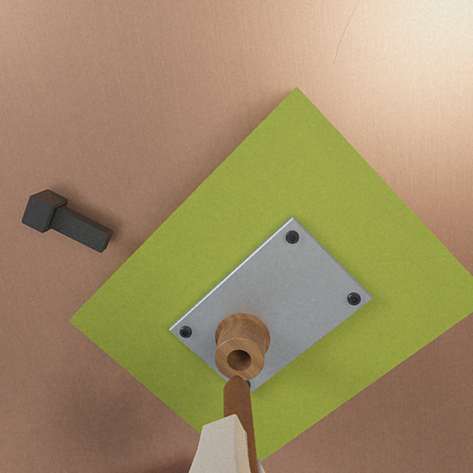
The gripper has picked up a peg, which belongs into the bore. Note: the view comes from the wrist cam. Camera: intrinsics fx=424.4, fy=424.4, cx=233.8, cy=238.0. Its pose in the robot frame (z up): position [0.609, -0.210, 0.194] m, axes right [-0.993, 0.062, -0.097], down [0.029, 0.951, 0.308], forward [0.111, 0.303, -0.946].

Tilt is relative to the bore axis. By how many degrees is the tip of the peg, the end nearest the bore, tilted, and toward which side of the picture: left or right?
7° to the left

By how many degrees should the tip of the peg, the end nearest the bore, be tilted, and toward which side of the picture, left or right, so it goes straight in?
7° to the right

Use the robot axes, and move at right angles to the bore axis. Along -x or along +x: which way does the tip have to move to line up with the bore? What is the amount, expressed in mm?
0.0 mm

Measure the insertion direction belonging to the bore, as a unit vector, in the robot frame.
[0.00, 0.00, -1.00]

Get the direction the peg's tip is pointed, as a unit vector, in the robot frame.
[0.13, 0.01, -0.99]
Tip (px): [236, 380]
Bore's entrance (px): [239, 360]
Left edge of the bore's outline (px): [227, 358]
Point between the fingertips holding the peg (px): [236, 451]
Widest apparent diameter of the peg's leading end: 13 px
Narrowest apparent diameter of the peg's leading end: 11 px
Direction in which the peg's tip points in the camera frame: [-0.03, -0.29, 0.96]
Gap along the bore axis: 12.7 mm
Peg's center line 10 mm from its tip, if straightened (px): [233, 399]
